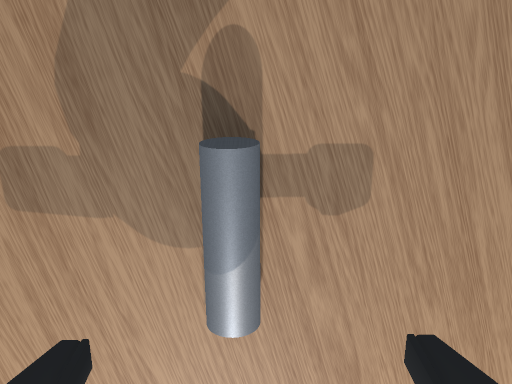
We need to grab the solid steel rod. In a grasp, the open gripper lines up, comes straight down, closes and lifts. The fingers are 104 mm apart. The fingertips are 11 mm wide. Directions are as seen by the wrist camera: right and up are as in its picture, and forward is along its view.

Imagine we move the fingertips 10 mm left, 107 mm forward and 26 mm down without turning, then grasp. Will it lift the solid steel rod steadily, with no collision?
No
